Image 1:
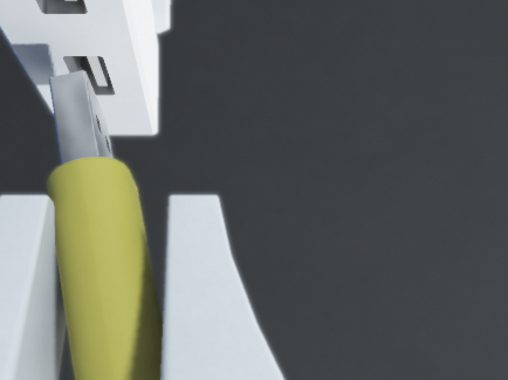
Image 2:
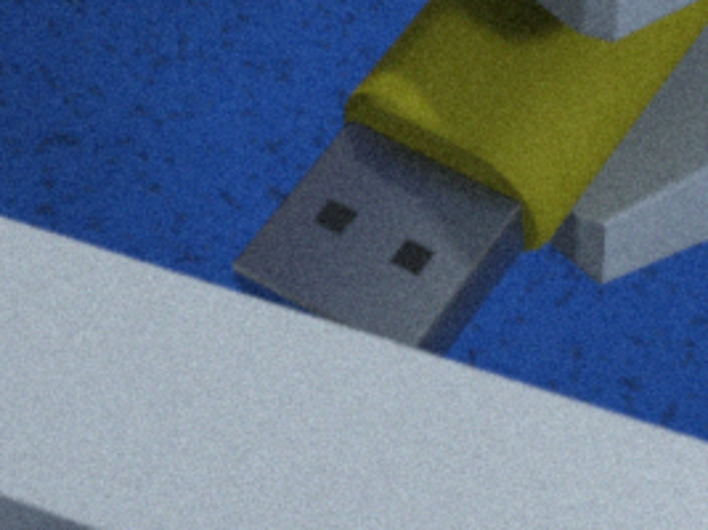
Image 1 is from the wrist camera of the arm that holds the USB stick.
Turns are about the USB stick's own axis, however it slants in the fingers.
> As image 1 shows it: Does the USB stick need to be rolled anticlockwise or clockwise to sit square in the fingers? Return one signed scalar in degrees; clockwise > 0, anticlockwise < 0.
4
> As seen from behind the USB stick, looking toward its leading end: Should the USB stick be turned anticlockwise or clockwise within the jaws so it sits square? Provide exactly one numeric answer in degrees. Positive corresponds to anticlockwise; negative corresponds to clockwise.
-4
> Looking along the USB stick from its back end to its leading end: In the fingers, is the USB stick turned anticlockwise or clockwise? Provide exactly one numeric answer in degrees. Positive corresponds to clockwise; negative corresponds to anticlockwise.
-4
